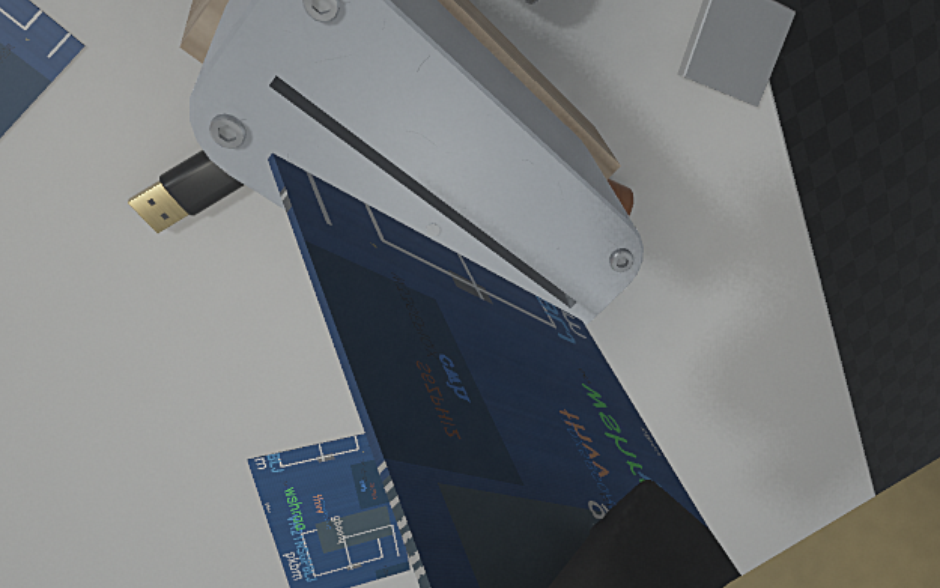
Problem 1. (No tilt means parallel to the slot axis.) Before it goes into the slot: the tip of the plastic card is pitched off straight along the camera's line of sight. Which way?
Toward the lens
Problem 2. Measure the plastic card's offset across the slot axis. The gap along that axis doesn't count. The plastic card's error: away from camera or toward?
Toward the camera.
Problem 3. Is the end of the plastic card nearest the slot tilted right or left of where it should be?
left
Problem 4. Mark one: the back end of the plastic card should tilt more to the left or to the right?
left
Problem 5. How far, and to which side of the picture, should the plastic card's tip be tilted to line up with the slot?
10.0° to the right
